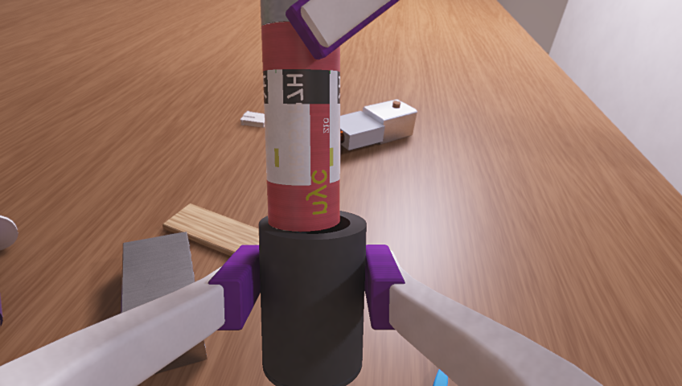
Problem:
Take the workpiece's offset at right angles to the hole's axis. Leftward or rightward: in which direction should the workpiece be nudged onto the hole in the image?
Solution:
Rightward
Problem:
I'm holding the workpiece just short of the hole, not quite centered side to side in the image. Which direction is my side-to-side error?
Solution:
Leftward.
